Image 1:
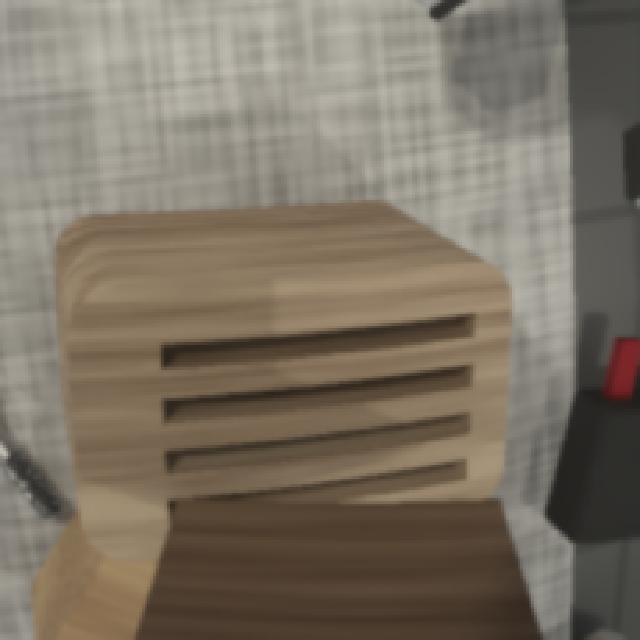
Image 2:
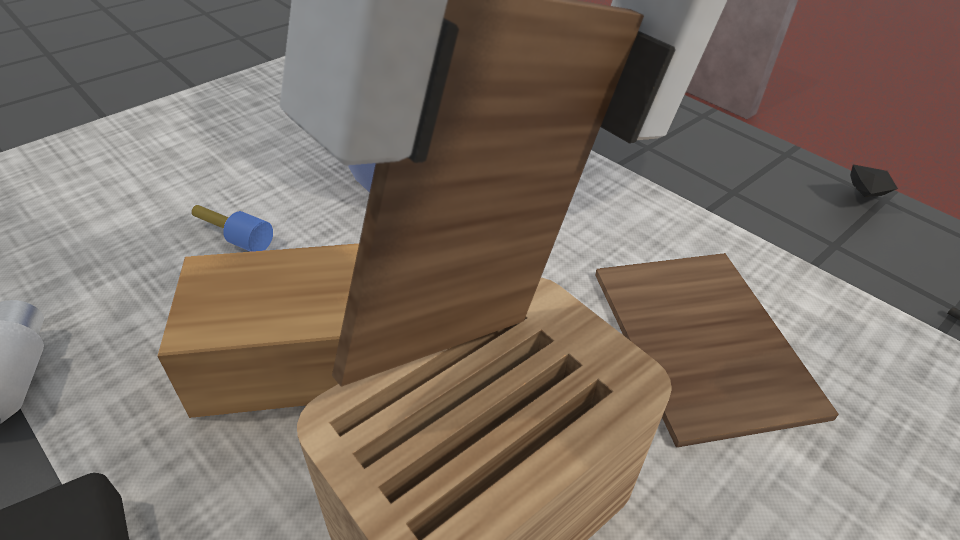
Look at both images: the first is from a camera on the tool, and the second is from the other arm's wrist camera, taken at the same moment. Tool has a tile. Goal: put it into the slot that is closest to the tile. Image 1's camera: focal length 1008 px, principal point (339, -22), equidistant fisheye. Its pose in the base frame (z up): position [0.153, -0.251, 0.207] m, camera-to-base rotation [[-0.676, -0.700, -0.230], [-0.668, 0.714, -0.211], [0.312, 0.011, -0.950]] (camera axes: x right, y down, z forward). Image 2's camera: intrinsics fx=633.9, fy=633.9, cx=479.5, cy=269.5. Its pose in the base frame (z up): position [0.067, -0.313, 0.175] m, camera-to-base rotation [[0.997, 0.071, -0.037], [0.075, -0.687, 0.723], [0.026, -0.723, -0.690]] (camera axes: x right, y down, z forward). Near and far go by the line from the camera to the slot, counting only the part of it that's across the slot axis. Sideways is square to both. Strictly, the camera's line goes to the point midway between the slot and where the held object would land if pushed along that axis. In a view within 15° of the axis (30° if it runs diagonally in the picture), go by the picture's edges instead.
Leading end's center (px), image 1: (339, 510)
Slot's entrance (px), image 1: (324, 493)
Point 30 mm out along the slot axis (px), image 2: (432, 278)
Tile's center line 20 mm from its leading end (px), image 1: (339, 572)

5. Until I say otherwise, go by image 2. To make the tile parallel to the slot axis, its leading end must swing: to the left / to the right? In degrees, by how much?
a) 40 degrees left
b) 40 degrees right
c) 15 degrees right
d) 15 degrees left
c

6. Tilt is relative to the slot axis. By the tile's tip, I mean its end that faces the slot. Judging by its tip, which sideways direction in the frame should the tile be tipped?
Right

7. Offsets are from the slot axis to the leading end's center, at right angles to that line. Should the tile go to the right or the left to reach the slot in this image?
The left
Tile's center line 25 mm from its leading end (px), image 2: (466, 257)
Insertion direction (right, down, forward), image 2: [-0.03, 0.72, 0.69]
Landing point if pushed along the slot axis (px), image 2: (439, 368)
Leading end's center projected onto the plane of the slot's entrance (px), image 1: (323, 487)
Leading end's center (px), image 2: (439, 345)
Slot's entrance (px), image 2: (435, 365)
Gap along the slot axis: 9 mm
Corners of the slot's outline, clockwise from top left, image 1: (168, 500), (468, 458), (467, 479), (169, 522)

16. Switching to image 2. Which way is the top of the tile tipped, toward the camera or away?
away

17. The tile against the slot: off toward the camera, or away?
toward the camera

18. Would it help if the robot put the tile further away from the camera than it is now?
Yes
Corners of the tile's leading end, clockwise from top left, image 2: (331, 376), (514, 313), (523, 321), (340, 387)

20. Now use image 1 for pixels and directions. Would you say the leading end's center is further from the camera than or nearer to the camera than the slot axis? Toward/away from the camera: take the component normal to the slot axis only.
Nearer

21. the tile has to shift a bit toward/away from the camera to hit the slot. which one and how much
away, 1 mm
